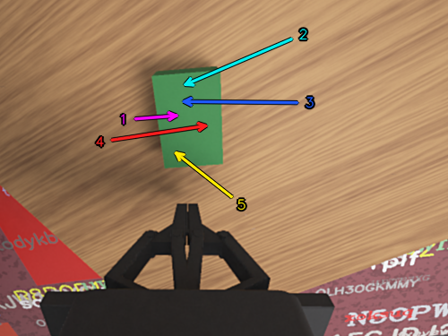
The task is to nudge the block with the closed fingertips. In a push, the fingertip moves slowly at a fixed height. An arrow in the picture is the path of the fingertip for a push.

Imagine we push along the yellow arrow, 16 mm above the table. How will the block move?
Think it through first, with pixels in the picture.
The push goes from (231, 196) to (176, 153).
In the picture, it goes mostly left.
The center of mass is at (190, 117).
The push's line passes below the center of mass.
Pushing left, below the center of mass, turns it clockwise.
Answer: It slides, and turns clockwise by about 15° (seen from above).
